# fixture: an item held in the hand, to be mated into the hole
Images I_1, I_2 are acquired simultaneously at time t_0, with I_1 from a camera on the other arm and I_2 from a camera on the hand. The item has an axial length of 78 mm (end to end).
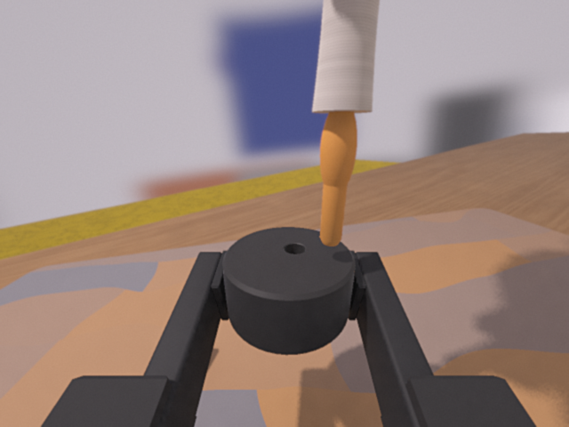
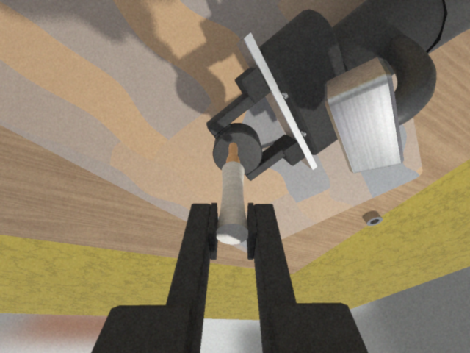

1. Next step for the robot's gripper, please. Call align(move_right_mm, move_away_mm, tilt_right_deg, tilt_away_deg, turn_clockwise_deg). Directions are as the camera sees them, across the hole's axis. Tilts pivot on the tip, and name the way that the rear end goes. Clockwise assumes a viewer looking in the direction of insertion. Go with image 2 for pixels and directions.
align(0.5, 11.6, 0, 0, 0)

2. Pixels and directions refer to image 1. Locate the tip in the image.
(330, 242)

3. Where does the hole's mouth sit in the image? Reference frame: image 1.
(294, 248)

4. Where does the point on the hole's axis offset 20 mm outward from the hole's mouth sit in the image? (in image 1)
(296, 186)

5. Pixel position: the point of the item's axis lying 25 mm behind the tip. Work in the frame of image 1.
(338, 150)

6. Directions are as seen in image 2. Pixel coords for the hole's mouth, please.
(233, 155)

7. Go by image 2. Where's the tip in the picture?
(233, 145)

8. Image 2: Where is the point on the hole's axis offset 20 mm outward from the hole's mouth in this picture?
(233, 169)

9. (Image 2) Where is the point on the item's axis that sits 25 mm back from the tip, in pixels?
(233, 163)

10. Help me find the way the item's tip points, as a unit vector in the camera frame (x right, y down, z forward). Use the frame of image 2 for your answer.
[-0.02, -0.60, 0.80]

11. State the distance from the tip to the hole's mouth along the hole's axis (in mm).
5.5

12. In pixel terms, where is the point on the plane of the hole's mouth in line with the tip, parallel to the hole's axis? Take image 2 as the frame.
(233, 141)

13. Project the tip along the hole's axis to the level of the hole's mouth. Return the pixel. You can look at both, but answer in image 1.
(328, 259)
